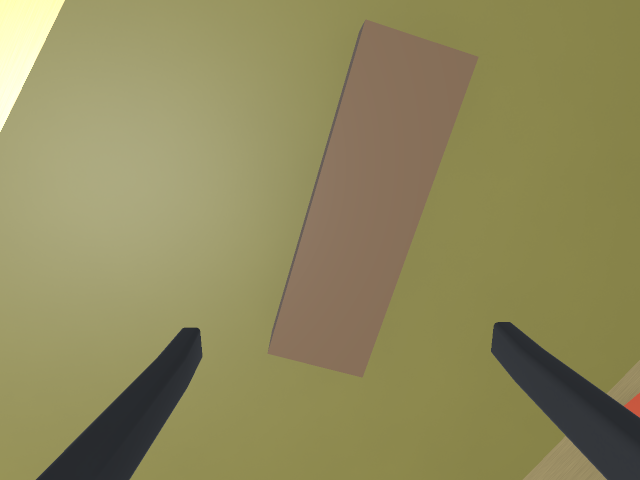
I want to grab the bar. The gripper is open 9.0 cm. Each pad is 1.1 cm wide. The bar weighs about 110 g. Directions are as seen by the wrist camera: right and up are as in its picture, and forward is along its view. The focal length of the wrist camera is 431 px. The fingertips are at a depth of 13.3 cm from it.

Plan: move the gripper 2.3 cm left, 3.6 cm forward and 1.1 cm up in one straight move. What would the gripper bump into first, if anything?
Nothing
